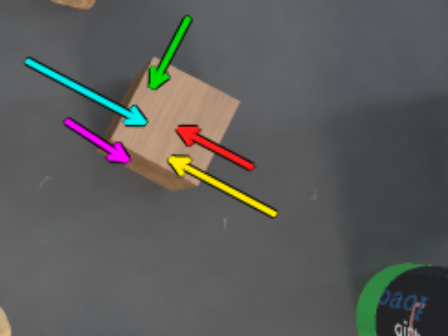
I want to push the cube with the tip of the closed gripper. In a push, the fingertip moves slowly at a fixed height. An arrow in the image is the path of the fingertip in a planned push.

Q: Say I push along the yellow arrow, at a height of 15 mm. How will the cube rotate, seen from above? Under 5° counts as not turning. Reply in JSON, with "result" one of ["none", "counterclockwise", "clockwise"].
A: {"result": "clockwise"}
